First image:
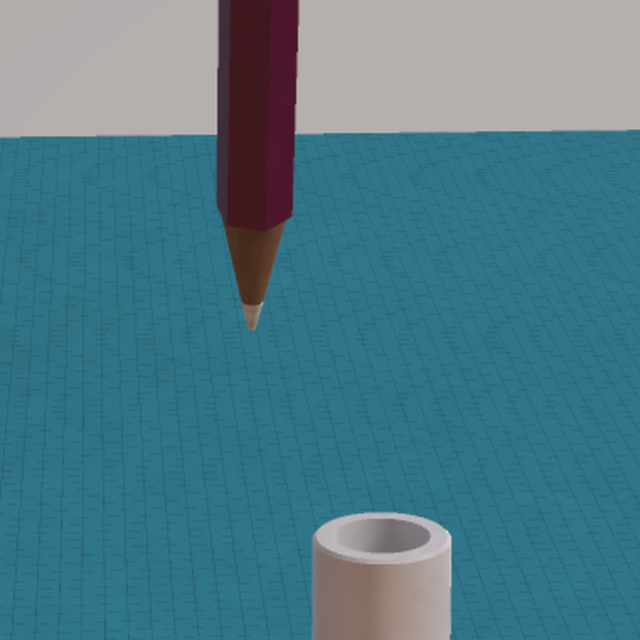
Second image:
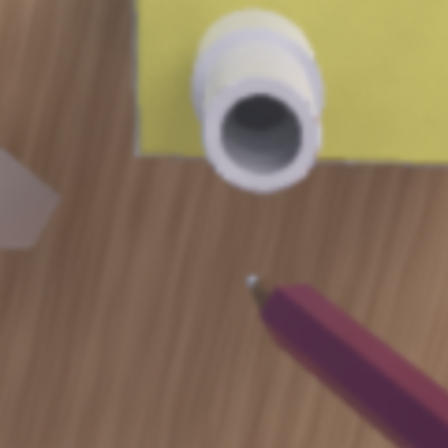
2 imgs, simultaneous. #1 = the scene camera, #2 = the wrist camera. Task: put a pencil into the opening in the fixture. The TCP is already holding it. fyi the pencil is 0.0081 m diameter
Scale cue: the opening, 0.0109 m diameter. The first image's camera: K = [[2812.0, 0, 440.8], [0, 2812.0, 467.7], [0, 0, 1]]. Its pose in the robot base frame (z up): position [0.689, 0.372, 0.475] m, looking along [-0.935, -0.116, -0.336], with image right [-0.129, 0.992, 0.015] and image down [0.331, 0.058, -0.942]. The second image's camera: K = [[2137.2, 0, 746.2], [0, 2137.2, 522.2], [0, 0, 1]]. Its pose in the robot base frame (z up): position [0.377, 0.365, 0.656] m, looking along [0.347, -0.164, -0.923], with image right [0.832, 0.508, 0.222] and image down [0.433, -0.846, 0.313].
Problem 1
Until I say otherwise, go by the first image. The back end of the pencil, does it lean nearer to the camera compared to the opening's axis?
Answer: yes
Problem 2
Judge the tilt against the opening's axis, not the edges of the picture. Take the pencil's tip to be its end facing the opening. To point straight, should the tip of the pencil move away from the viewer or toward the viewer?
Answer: toward
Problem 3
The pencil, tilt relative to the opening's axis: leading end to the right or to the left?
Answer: left
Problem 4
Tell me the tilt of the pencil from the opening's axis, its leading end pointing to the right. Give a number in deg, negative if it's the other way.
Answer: -2
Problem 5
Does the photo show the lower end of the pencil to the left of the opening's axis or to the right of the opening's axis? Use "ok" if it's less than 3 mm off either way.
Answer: left
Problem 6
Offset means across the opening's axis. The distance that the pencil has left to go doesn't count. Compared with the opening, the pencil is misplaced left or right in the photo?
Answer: Left
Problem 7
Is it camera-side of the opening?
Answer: Yes.
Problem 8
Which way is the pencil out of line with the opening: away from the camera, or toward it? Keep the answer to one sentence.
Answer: It is out of line toward the camera.
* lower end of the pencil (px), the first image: (251, 327)
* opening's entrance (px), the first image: (382, 535)
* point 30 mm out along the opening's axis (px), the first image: (384, 274)
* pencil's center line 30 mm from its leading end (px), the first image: (256, 84)
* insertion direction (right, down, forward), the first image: [-0.02, 0.94, 0.34]
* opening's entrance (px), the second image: (261, 134)
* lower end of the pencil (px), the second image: (249, 279)
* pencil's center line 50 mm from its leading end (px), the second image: (406, 406)
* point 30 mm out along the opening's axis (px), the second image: (264, 171)
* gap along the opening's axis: 24.8 mm
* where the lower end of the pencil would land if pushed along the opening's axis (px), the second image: (248, 241)
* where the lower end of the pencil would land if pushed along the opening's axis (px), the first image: (253, 544)
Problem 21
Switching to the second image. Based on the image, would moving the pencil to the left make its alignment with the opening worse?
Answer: Yes
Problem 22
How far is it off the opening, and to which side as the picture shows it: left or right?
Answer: 2.8 mm to the left
